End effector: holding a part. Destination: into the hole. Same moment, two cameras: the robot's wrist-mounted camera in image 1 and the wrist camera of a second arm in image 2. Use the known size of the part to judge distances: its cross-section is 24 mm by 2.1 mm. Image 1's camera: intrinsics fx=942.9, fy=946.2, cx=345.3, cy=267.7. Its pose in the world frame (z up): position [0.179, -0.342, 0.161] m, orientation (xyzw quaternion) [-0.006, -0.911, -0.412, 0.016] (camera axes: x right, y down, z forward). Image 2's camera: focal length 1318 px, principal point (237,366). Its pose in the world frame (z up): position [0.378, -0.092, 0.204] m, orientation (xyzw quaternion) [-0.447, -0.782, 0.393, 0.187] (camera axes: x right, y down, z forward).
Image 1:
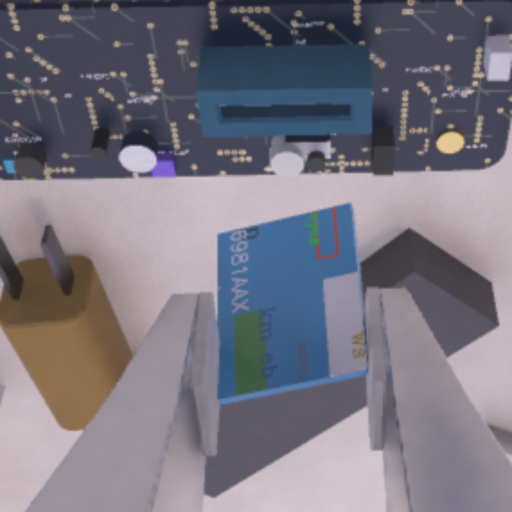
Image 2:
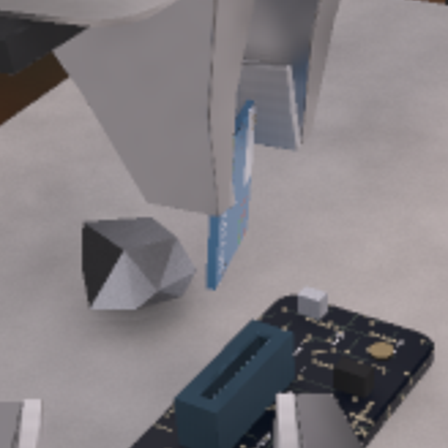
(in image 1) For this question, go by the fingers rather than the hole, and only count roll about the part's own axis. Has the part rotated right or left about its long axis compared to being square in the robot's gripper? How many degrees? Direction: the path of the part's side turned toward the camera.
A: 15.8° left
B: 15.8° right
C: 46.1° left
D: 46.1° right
A
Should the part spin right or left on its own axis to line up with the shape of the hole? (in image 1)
right
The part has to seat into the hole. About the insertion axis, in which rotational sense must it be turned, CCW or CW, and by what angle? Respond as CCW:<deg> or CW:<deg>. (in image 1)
CW:15.9
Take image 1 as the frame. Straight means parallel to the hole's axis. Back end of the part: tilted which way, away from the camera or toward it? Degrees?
Away from the camera, 6.1°
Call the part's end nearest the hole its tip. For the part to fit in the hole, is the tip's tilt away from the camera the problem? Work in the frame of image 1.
No
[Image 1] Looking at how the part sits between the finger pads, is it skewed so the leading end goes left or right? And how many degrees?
left, 2.4°
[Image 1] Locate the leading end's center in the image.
(285,221)
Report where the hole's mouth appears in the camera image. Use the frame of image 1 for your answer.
(285,113)
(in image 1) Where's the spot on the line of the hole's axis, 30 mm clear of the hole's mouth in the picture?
(284,226)
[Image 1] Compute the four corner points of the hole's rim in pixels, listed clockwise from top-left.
(220,108), (350,105), (350,117), (221,120)
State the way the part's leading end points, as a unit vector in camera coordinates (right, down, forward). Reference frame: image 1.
[-0.08, -0.82, 0.57]
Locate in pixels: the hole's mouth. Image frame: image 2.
(235,364)
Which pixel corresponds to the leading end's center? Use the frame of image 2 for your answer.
(227,258)
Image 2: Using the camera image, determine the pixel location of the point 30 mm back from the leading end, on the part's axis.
(234,135)
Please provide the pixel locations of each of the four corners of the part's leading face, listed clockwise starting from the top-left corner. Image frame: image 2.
(237,228), (247,230), (215,291), (205,289)
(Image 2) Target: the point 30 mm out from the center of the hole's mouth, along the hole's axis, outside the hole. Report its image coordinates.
(226,254)
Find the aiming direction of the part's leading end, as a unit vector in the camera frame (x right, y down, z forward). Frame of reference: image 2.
[-0.06, 0.77, 0.64]
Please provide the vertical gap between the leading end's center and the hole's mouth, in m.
0.0288 m
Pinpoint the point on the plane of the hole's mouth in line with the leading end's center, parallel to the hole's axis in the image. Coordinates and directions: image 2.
(235,364)
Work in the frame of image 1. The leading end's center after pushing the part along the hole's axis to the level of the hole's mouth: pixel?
(286,112)
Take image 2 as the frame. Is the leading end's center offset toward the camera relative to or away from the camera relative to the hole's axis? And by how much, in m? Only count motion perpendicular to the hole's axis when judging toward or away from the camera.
away, 0.0001 m
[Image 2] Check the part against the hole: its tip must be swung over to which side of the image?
Right
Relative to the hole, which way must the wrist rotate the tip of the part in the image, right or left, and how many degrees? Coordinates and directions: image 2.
Right, 6.5 degrees
